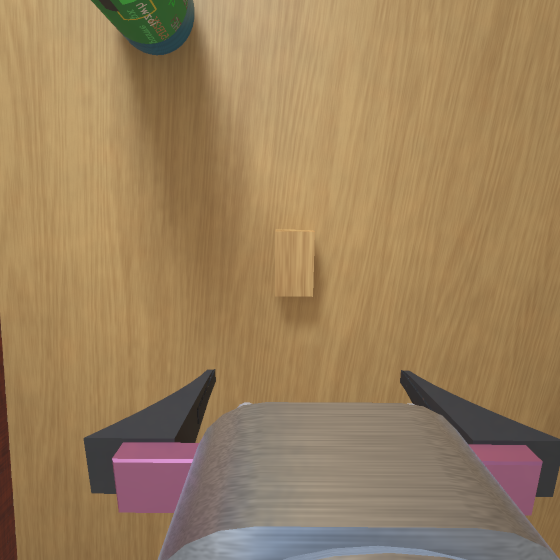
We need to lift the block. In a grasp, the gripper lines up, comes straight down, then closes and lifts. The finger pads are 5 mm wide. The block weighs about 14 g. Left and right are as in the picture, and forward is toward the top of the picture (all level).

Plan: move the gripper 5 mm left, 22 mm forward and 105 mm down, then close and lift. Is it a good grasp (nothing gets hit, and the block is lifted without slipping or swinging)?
No.

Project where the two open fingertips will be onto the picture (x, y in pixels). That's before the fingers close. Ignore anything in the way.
[238, 267] and [339, 267]

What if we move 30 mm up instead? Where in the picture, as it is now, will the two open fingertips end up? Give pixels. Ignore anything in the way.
[194, 429] and [439, 430]

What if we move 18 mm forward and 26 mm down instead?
[225, 308] and [381, 308]

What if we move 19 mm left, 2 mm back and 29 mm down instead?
[187, 346] and [335, 347]
